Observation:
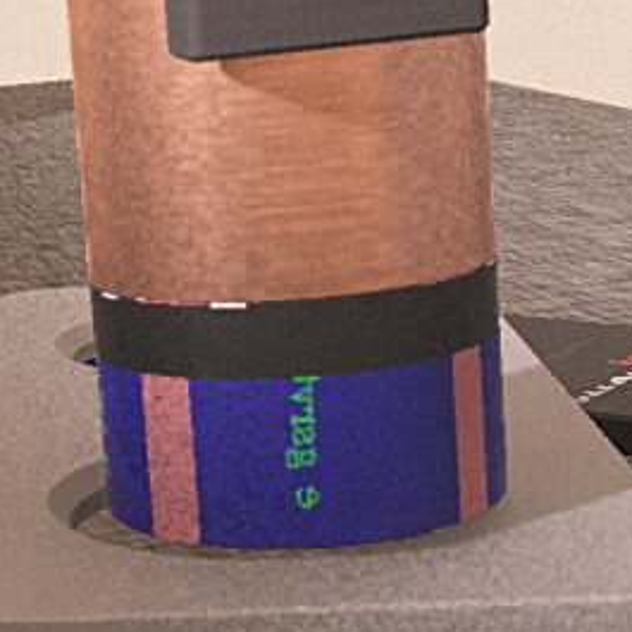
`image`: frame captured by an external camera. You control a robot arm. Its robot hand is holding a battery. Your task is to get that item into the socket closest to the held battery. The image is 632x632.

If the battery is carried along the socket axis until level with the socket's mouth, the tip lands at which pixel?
(305, 504)
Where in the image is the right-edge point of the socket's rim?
(462, 487)
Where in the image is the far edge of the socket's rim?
(262, 440)
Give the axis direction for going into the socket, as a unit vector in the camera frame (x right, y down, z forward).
[0.07, 0.97, 0.21]
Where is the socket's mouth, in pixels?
(263, 491)
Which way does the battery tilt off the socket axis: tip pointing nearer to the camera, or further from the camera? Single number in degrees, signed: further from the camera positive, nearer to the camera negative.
-1
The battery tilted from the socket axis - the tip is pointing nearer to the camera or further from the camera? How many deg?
Nearer, 1°
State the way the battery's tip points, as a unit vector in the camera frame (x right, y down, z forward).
[0.10, 0.98, 0.18]
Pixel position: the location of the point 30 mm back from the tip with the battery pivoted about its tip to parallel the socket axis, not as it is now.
(293, 141)
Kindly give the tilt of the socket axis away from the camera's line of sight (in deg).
73°
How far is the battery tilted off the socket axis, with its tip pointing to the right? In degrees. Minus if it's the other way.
2
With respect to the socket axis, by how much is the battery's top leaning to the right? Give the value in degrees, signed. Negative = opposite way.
-2
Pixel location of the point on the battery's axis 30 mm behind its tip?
(281, 141)
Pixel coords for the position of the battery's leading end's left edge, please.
(109, 506)
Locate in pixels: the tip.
(304, 495)
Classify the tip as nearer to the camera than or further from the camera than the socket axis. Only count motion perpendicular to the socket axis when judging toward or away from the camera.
Nearer
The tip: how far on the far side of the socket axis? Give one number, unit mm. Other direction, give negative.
-4
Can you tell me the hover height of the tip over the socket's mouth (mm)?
1 mm
